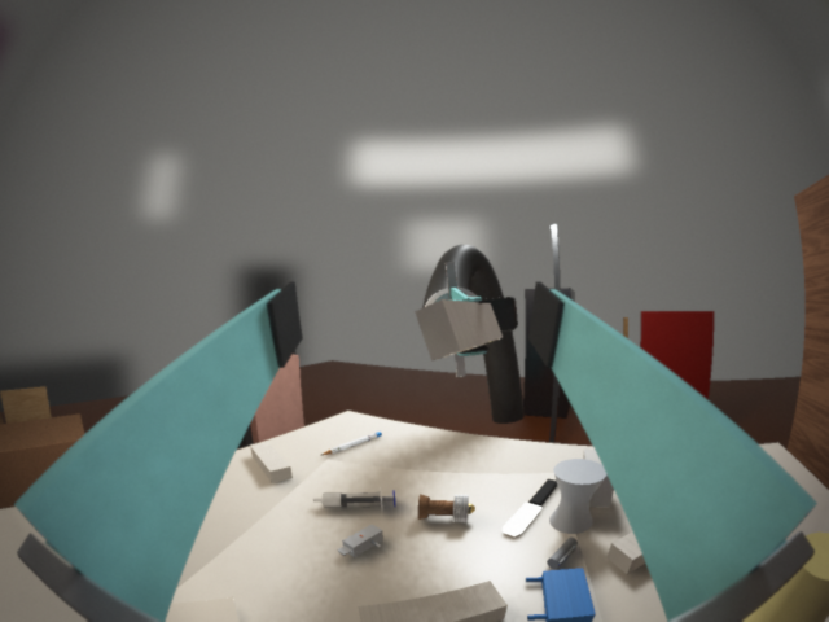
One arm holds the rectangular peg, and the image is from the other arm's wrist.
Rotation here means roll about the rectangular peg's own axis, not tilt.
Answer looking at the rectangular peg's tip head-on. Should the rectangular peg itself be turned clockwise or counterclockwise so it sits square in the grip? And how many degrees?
Clockwise, 17°
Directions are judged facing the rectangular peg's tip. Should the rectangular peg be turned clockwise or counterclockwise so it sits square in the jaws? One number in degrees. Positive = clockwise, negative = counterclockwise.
17
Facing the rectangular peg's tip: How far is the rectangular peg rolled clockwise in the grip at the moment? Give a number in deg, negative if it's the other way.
-17
